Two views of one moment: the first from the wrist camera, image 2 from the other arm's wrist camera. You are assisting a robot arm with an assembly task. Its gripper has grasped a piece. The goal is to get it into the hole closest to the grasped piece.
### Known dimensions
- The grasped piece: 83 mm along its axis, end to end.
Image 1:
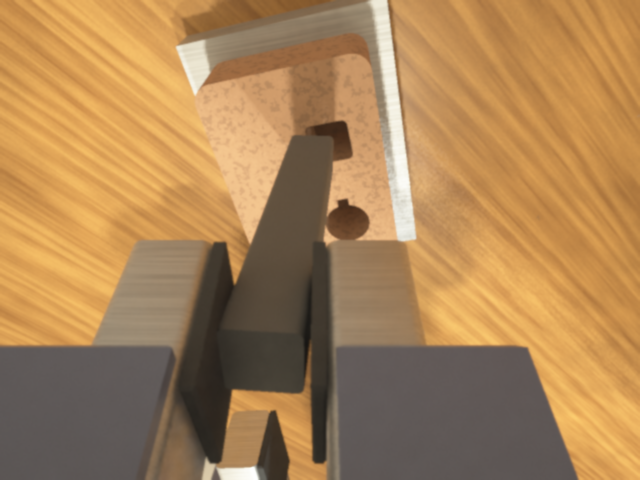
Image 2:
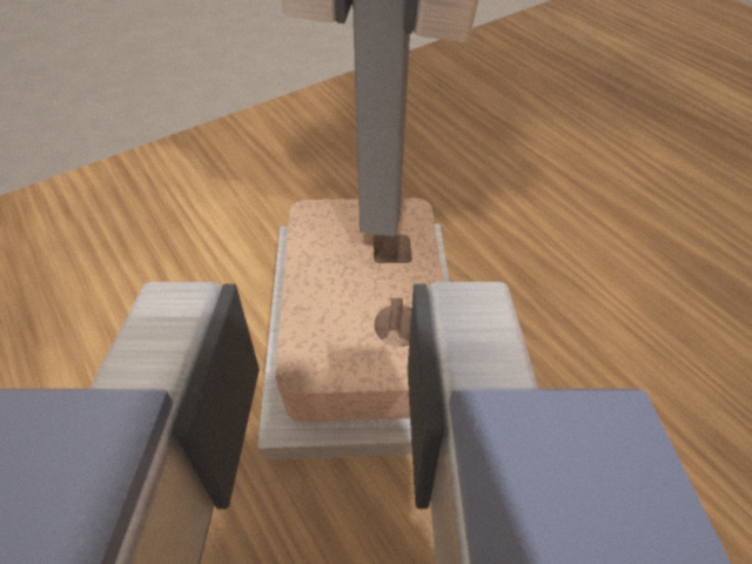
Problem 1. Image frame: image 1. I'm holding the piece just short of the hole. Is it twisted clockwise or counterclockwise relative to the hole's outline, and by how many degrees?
Clockwise, 12.7 degrees.

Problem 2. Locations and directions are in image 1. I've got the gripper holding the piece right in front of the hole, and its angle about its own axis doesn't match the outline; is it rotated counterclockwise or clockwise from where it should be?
It's rotated 12.7° clockwise from where it should be.

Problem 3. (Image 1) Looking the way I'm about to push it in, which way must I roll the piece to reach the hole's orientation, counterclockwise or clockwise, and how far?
Counterclockwise, 12.7°.

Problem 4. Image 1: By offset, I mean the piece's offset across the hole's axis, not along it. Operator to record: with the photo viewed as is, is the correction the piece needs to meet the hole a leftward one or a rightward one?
Rightward

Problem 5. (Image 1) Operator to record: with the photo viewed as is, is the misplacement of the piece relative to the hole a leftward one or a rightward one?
Leftward

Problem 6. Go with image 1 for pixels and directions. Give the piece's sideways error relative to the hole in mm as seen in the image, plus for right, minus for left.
-5.0 mm

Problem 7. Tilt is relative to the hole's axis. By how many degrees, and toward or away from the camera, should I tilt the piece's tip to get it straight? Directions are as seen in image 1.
5.6 degrees, toward the camera.

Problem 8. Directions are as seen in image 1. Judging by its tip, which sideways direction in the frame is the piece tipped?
Right

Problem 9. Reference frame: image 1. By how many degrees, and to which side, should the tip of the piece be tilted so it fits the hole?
2.6° to the left

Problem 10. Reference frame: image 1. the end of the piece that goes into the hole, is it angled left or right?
right

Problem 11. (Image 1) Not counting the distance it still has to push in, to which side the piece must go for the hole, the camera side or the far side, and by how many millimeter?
To the far side, 0.8 mm.

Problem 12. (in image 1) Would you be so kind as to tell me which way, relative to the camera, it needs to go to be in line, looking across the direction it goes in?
Away from the camera

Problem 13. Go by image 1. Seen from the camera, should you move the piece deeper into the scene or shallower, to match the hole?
Deeper
